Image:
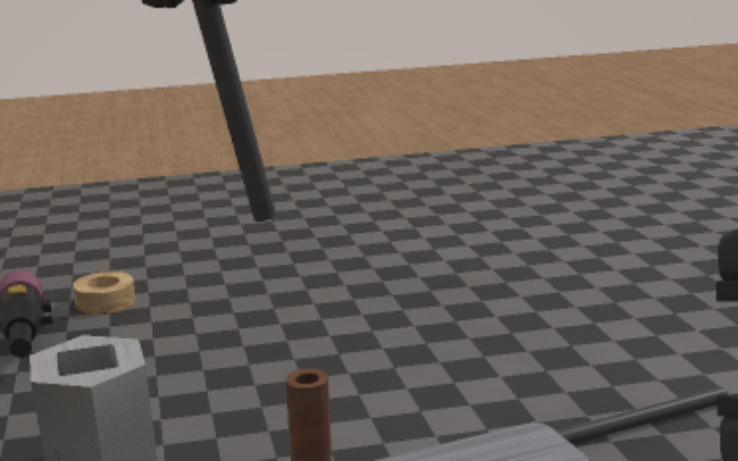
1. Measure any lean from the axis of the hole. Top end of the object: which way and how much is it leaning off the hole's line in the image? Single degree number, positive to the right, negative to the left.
-11.1°
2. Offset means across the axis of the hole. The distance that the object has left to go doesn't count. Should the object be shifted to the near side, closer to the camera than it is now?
Yes
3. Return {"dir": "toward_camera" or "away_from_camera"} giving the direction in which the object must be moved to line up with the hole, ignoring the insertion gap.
{"dir": "toward_camera"}
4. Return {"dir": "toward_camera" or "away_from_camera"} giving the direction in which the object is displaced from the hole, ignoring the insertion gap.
{"dir": "away_from_camera"}
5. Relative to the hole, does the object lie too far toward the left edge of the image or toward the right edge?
It lies too far toward the left edge.
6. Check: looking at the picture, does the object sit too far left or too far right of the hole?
Too far left
